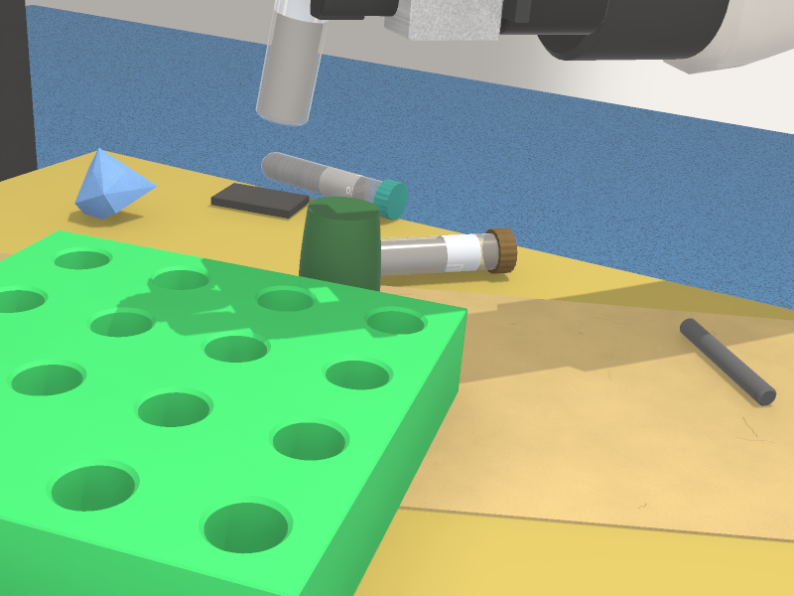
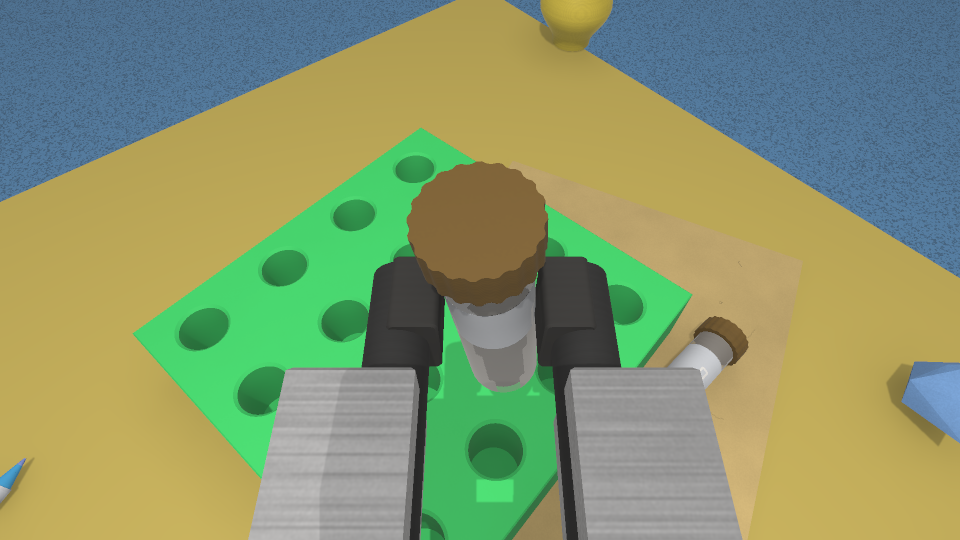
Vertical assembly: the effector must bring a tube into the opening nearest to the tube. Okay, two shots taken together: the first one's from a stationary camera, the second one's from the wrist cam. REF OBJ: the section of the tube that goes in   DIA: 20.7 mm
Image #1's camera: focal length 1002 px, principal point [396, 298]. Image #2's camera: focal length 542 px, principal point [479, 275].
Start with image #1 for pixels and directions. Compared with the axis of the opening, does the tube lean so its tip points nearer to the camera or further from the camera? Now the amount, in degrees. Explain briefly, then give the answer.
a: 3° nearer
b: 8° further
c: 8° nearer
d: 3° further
Tip at [281, 117]
30 mm back along its center line: [295, 42]
If it were straight, that would be at [283, 39]
The difference has a component of 0.8 px nearer to the camera
At about 0.48 px/mm, that's 0.8 / 0.48 = 1.7 mm
Its top leans asin(1.7 / 30) = 3° that way, so its tip points further from the camera
So: d
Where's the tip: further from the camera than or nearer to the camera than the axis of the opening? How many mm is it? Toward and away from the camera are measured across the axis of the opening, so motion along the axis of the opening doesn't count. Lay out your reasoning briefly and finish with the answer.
Image #1: tip at [281, 117], opening at [285, 298]
Image #2: tip at [503, 360], opening at [495, 448]
Let g be the gap along the axis, d the offset away from image #1's camera, and s the offset to the right in image #1
s ≈ -3.9 mm
In image #1 it looks 70.8 mm out along the axis: 0.91 g + 0.41 d = 70.8
In image #2 it looks 0.3 mm across the axis (right is positive): 0.97 d - 0.23 s = 0.3
Solving: g = 78.1 mm, d = -0.6 mm
So: Nearer, 0.6 mm
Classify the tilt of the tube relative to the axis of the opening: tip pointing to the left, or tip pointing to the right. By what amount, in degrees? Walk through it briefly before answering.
Tip at [281, 117]
30 mm back along its center line: [295, 42]
If it were straight, that would be at [283, 39]
The difference has a component of 12.2 px to the right
At about 2.65 px/mm, that's 12.2 / 2.65 = 4.6 mm
Its top leans asin(4.6 / 30) = 9° that way, so its tip points to the left
So: Left, 9°
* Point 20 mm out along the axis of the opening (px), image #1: [287, 254]
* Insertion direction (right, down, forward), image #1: [-0.08, 0.91, 0.41]
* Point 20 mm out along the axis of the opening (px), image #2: [496, 433]
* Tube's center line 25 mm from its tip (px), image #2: [498, 332]
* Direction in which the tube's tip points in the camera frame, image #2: [0.10, 0.46, 0.88]
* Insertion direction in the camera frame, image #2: [0.00, 0.57, 0.82]
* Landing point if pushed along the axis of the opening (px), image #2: [497, 439]
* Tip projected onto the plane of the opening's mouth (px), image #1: [276, 298]
